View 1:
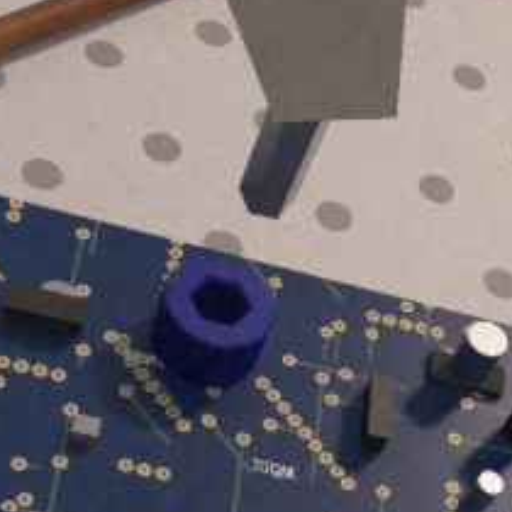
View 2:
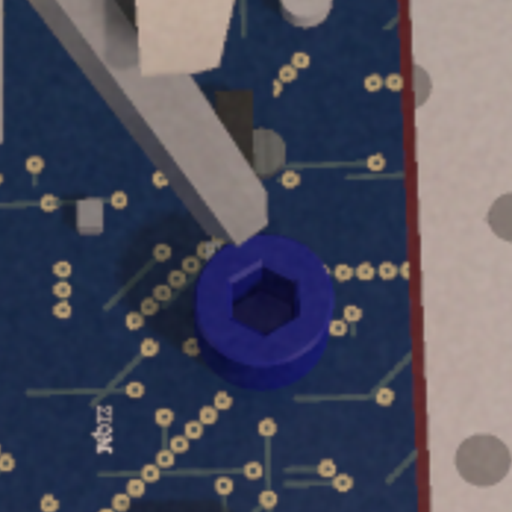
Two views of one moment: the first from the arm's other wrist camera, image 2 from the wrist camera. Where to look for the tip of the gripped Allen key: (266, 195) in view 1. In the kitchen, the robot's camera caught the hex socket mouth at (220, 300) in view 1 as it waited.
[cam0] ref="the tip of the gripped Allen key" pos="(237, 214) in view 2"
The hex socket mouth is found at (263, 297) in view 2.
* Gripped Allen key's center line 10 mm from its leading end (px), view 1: (283, 154)
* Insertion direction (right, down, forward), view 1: [-0.27, 0.50, 0.82]
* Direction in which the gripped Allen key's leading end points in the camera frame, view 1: [-0.20, 0.24, 0.95]
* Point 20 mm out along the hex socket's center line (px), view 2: (267, 222)
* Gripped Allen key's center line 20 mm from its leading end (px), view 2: (169, 118)
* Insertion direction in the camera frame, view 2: [0.11, 0.19, 0.98]
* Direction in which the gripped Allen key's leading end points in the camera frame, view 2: [0.39, 0.20, 0.90]
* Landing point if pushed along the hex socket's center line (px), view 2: (236, 301)
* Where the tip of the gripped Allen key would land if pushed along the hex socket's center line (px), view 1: (220, 318)
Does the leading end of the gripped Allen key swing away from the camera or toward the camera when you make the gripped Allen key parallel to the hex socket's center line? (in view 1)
Toward
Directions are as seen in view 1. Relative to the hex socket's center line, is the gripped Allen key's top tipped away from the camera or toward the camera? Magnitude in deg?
17° toward
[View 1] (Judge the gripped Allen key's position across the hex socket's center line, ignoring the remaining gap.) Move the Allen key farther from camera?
Yes
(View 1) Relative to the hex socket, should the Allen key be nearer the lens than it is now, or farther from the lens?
Farther
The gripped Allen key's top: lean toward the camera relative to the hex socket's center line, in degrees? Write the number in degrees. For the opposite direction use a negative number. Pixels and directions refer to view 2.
-1
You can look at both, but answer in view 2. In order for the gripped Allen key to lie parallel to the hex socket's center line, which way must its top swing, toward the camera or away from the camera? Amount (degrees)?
1° toward
